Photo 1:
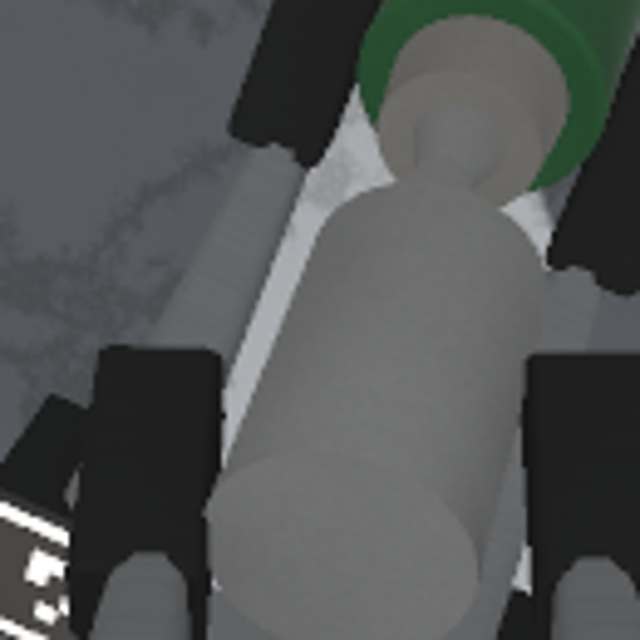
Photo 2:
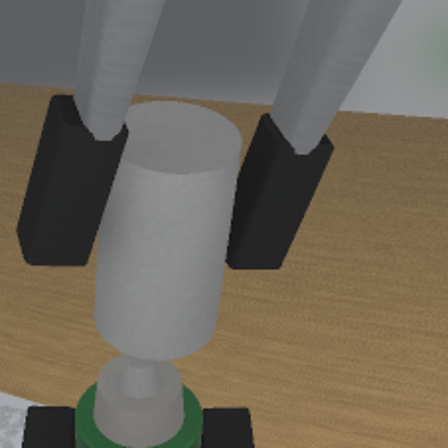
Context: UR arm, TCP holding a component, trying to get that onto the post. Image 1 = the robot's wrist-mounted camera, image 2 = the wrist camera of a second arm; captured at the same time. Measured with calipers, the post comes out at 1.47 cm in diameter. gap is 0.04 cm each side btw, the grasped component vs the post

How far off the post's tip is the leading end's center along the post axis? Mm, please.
10.1 mm
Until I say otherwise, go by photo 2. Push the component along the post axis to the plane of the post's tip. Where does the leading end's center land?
(153, 366)
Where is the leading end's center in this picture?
(154, 319)
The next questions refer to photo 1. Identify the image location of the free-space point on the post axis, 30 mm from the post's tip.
(340, 414)
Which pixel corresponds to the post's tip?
(443, 178)
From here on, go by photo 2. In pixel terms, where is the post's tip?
(140, 358)
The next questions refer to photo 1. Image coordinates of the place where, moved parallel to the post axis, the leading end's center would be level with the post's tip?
(459, 206)
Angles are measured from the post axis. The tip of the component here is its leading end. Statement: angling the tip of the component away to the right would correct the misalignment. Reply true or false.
true
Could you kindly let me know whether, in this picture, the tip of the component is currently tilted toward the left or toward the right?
The tip is tilted toward the left.
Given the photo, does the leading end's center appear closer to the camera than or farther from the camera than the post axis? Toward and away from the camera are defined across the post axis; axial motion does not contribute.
farther
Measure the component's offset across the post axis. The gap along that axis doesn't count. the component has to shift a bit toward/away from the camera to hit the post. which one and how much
toward, 1.8 mm
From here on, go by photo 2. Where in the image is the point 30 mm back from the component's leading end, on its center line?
(172, 145)
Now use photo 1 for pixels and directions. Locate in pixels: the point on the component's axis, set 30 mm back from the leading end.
(342, 543)
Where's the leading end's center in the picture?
(429, 279)
